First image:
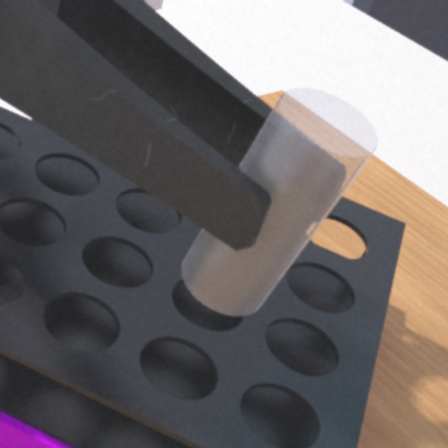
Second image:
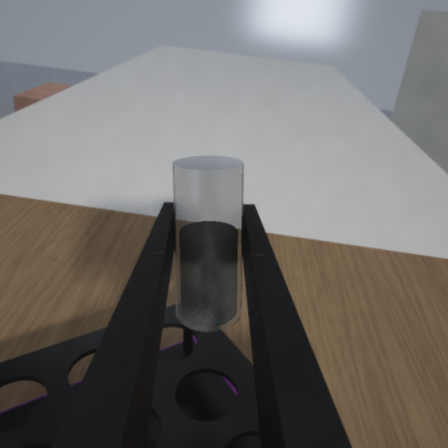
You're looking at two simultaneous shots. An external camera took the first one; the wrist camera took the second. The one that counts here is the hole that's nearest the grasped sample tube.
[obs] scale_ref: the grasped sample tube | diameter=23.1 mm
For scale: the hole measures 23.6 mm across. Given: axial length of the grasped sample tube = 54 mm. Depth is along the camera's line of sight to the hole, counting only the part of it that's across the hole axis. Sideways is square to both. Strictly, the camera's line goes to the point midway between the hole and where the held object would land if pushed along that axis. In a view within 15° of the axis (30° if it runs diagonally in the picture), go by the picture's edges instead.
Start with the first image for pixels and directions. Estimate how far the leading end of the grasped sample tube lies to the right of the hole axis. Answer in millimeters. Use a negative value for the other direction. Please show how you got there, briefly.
Tip at (221,284), hole at (178,367)
Gap along the axis ≈ 34.5 mm
Pushed straight in, it lands at (178,366)
Its miss has a component of 0.6 px to the left
Scale that way ≈ 3.52 px/mm
Offset = 0.6 / 3.52 = 0.2 mm
Answer: -0.2
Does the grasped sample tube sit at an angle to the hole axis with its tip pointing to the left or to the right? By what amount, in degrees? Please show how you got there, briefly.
Tip at (221,284)
50 mm back along its center line: (318,135)
If it were straight, that would be at (302,126)
The difference has a component of 19.3 px to the right
At about 4.66 px/mm, that's 19.3 / 4.66 = 4.1 mm
Its rear end leans asin(4.1 / 50) = 5° that way, so its tip points to the left
Answer: Left, 5 deg
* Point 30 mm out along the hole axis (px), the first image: (215,296)
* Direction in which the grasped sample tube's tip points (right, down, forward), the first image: [-0.25, 0.63, 0.74]
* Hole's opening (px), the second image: (206,392)
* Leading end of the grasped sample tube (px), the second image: (209,313)
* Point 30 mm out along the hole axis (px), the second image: (208,324)
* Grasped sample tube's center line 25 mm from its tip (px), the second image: (208,246)
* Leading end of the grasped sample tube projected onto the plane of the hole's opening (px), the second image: (206,393)
